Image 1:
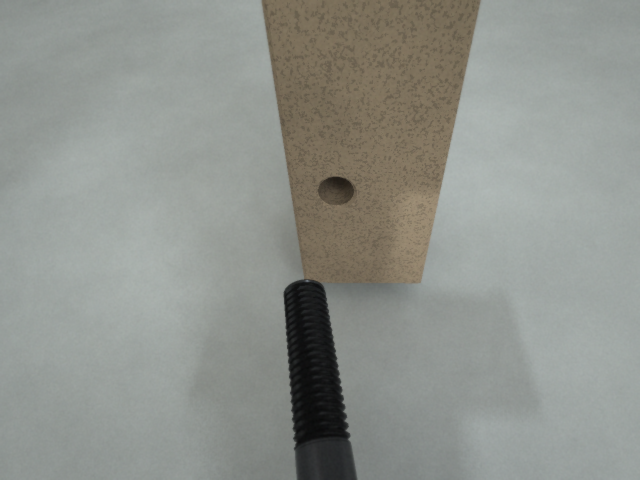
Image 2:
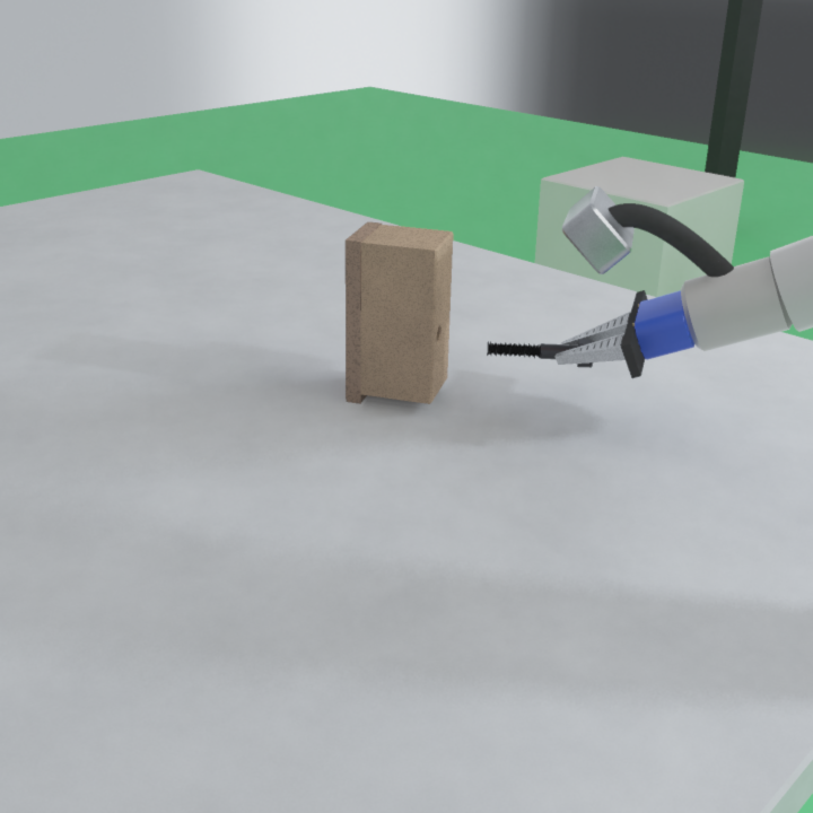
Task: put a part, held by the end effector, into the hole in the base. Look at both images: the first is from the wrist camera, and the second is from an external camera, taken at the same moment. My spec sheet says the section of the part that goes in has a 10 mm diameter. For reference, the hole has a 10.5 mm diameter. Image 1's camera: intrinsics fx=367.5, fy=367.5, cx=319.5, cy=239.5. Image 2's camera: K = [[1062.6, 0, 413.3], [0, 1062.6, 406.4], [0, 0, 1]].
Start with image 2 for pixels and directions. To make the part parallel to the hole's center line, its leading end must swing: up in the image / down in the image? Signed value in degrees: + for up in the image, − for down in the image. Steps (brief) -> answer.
Leading end at (487, 348)
30 mm back along its center line: (535, 350)
If it were straight, that would be at (534, 354)
The difference has a component of 3.8 px up in the image
At about 1.61 px/mm, that's 3.8 / 1.61 = 2.4 mm
Its tail end leans asin(2.4 / 30) = 5° that way, so its leading end points down in the image
Final answer: +5

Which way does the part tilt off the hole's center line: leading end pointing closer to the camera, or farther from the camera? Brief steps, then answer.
If it were straight, the part would be seen about 80° from end-on
It's seen about 89° from end-on
Its tail end leans 89 - 80 = 9° farther from the camera, so its leading end points closer to the camera
Final answer: closer

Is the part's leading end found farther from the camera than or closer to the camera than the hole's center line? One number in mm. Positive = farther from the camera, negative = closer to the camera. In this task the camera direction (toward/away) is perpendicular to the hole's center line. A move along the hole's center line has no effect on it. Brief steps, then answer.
Image 2: leading end at (487, 348), hole at (439, 334)
Image 1: leading end at (304, 291), hole at (335, 193)
Let g be the gap along the axis, d the offset away from image 2's camera, and s the offset downward in image 2
s ≈ 4.9 mm
In image 2 it looks 31.1 mm out along the axis: 0.97 g + 0.22 d = 31.1
In image 1 it looks -6.4 mm across the axis (right is positive): 0.95 d - 0.31 s = -6.4
Solving: g = 33.2 mm, d = -5.1 mm
Final answer: -5.1
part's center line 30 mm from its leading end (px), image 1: (320, 427)
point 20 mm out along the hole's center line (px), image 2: (469, 338)
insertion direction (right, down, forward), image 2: [-0.96, -0.14, 0.24]
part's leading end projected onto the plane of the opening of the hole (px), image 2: (436, 342)
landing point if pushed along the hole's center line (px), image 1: (314, 200)
